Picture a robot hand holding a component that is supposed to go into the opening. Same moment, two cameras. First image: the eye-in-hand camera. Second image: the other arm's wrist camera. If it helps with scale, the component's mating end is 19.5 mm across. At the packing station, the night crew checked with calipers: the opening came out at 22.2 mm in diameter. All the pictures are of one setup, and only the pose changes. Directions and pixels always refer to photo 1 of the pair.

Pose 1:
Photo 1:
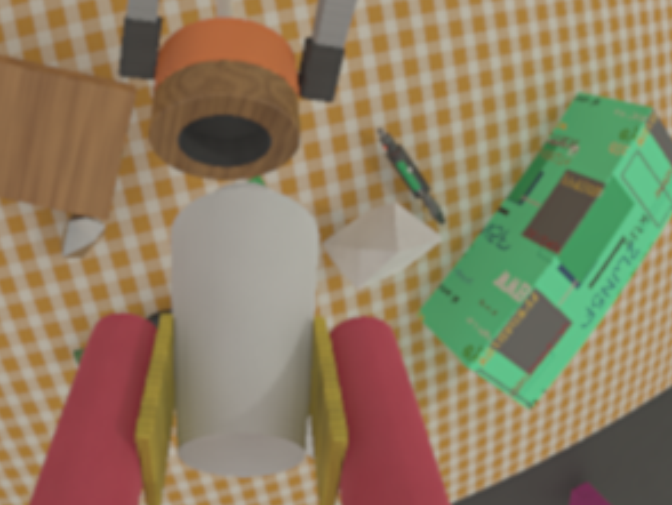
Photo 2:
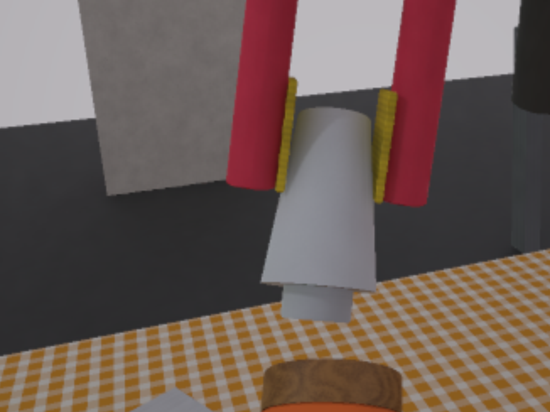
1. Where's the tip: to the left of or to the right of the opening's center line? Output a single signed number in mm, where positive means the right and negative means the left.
4.9
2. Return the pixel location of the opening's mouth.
[224, 142]
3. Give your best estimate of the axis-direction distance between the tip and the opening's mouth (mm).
15.5

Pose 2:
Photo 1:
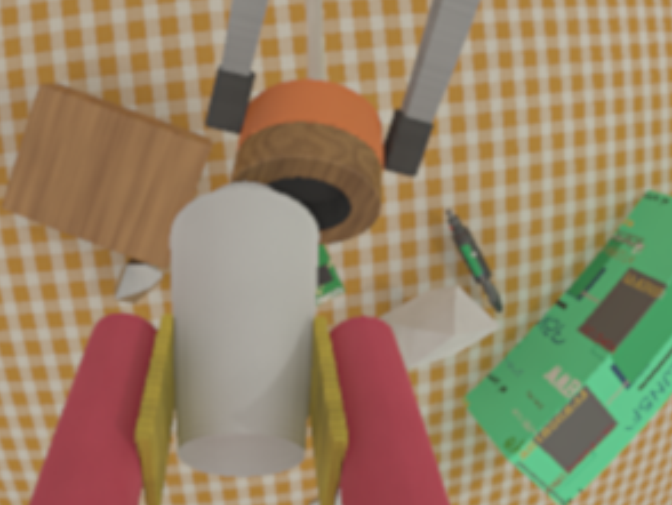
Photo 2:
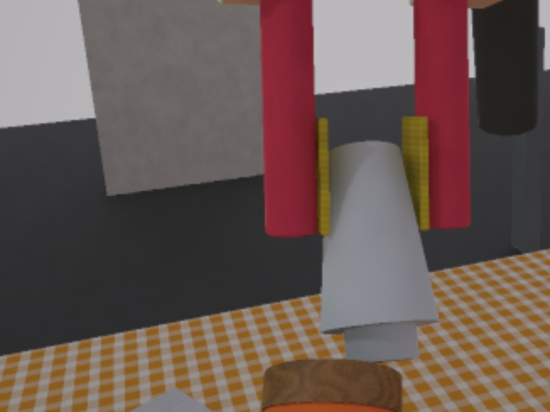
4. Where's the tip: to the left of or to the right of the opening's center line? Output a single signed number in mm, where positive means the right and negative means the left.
-13.1
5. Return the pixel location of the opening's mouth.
[303, 205]
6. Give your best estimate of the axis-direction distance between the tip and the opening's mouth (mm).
4.0

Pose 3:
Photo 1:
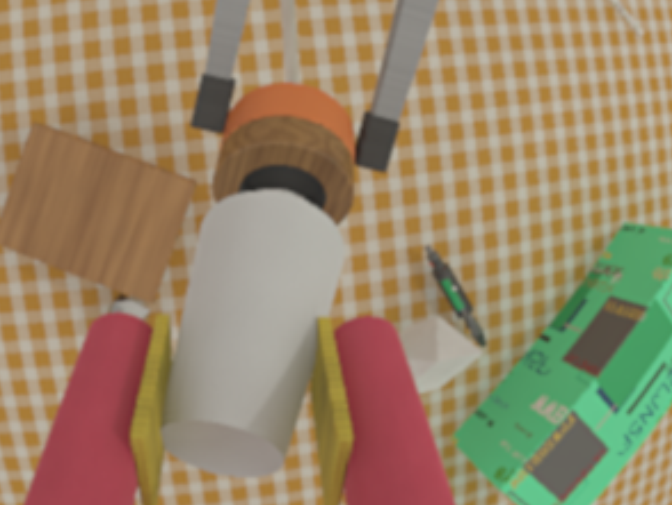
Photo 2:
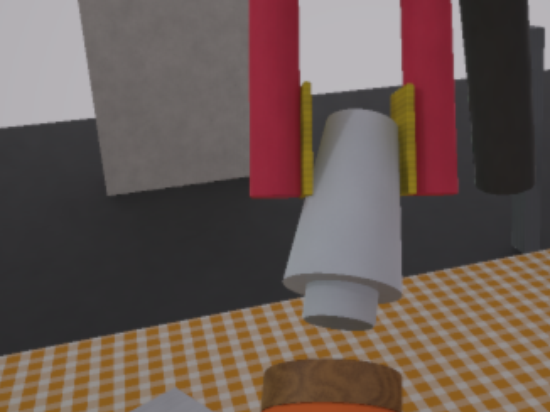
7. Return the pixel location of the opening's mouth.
[282, 196]
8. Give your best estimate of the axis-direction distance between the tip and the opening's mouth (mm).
12.2

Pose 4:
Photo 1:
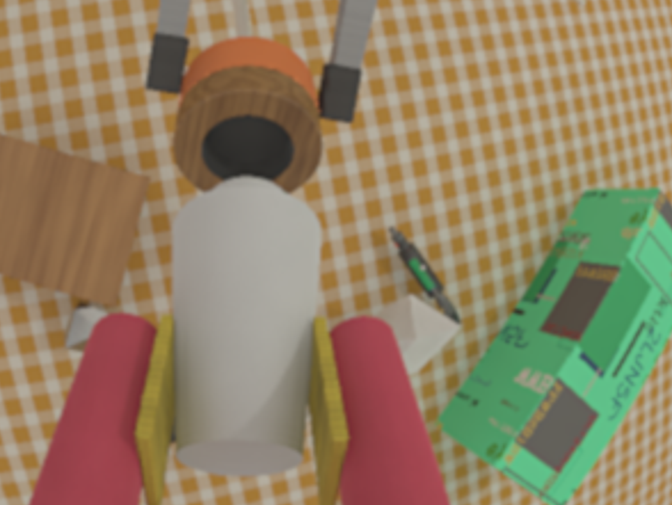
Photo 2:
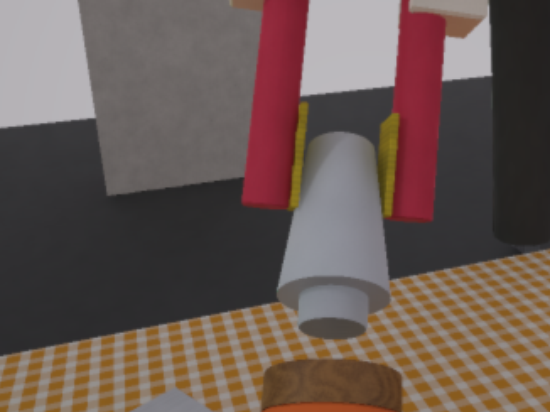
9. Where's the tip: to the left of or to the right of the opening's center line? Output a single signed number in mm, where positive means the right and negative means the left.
0.1
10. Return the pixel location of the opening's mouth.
[247, 152]
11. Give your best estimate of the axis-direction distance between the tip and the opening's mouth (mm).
13.3
